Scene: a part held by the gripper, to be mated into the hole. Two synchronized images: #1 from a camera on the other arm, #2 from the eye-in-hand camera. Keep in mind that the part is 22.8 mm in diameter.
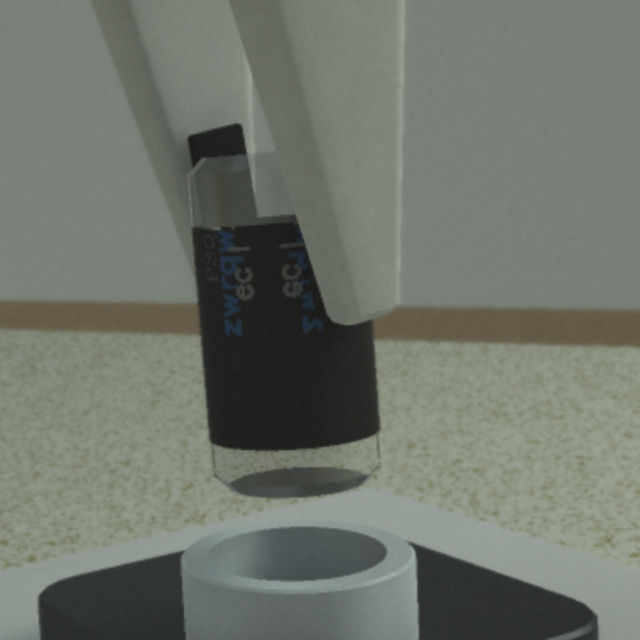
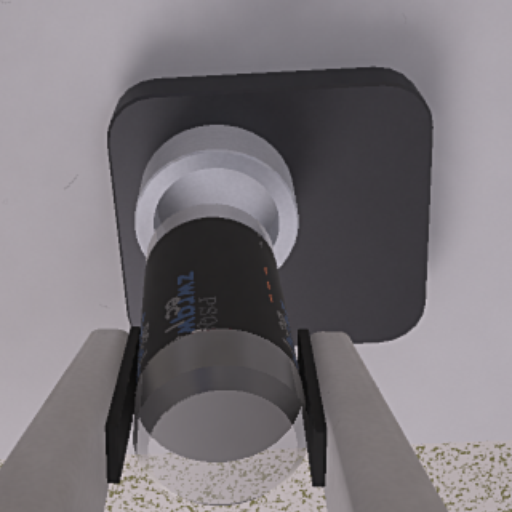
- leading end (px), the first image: (297, 481)
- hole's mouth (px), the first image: (296, 552)
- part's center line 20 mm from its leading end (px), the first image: (286, 335)
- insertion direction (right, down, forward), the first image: [0.07, 0.99, 0.14]
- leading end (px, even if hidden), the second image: (209, 253)
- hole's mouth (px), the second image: (216, 224)
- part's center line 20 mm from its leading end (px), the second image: (214, 324)
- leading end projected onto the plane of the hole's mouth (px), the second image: (210, 224)
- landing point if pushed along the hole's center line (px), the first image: (301, 554)
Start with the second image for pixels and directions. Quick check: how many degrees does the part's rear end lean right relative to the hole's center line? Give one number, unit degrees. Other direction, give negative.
+3
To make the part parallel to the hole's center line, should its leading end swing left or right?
right
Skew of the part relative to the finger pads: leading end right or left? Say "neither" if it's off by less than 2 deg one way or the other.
left
